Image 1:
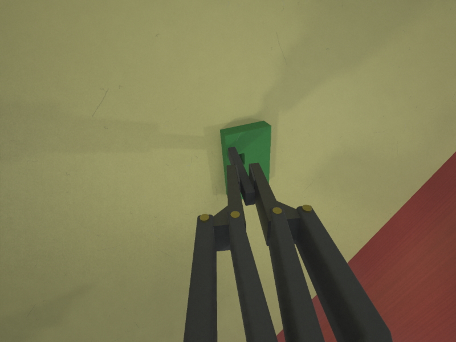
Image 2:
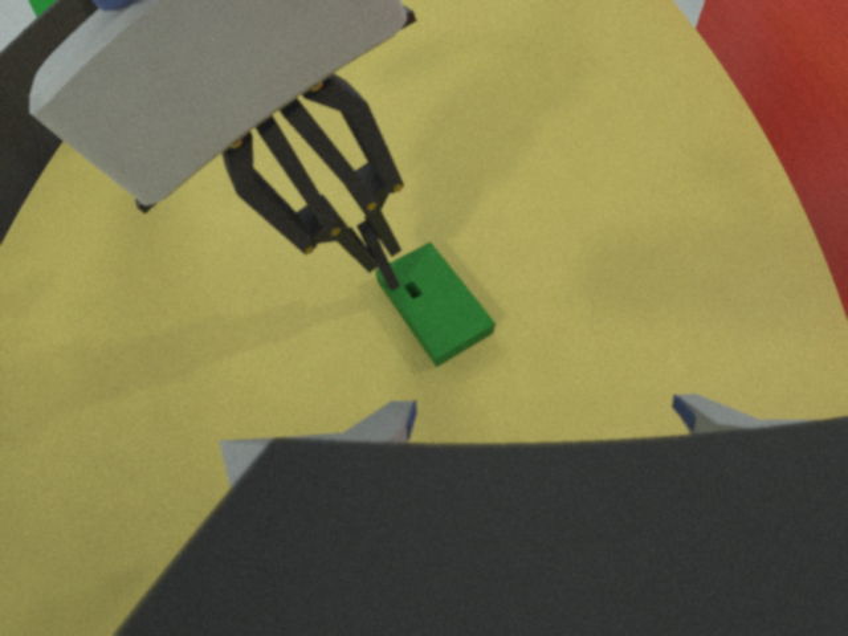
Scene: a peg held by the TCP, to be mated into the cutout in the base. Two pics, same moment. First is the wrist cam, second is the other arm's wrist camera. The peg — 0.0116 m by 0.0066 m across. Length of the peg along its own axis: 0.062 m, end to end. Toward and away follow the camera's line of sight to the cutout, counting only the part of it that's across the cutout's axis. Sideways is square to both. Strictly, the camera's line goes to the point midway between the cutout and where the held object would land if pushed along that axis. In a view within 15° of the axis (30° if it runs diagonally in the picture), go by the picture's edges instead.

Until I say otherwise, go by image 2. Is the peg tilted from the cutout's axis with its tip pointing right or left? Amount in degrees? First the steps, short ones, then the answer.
Tip at (392, 282)
50 mm back along its center line: (371, 241)
If it were straight, that would be at (384, 234)
The difference has a component of 13.6 px left
At about 1.81 px/mm, that's 13.6 / 1.81 = 7.5 mm
Its rear end leans asin(7.5 / 50) = 9° that way, so its tip points right
So: Right, 9°
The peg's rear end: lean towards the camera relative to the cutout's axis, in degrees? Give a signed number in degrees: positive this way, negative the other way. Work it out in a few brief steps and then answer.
Tip at (392, 282)
50 mm back along its center line: (371, 241)
If it were straight, that would be at (384, 234)
The difference has a component of 4.3 px closer to the camera
At about 1.4 px/mm, that's 4.3 / 1.4 = 3.1 mm
Its rear end leans asin(3.1 / 50) = 4° that way, so its tip points farther from the camera
So: 4
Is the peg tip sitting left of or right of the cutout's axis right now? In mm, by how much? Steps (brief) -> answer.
Tip at (392, 282), cutout at (413, 289)
Gap along the axis ≈ 2.2 mm
Pushed straight in, it lands at (392, 284)
Its miss has a component of 19.7 px left
Scale that way ≈ 1.56 px/mm
Offset = 19.7 / 1.56 = 12.6 mm
So: Left, 12.6 mm
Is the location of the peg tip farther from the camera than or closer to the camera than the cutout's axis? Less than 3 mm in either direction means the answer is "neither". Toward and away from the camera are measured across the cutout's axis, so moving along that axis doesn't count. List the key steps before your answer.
Image 2: tip at (392, 282), cutout at (413, 289)
Image 1: tip at (231, 152), cutout at (241, 159)
Let g be the gap along the axis, d the offset away from image 2's camera, and s the offset to the right in image 2
s ≈ -12.7 mm
In image 2 it looks 5.9 mm out along the axis: 0.53 g + 0.85 d + 0.03 s = 5.9
In image 1 it looks -9.7 mm out along the axis: 0.6 g - 0.46 d + 0.65 s = -9.7
Solving: g = 2.2 mm, d = 6.0 mm
So: Farther
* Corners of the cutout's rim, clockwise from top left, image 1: (236, 154), (244, 152), (244, 164), (237, 166)
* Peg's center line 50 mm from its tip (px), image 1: (245, 187)
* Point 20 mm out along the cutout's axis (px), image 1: (250, 170)
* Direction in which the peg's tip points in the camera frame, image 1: [-0.18, -0.53, 0.83]
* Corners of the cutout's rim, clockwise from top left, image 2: (403, 285), (413, 280), (423, 294), (413, 299)
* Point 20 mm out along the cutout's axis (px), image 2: (411, 272)
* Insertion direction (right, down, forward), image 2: [0.02, 0.47, 0.88]
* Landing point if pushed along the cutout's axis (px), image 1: (231, 151)
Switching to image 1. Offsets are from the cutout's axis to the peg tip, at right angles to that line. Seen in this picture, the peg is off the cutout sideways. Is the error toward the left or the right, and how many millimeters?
Toward the left, 2.5 mm
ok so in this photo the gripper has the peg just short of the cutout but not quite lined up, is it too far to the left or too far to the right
too far to the left
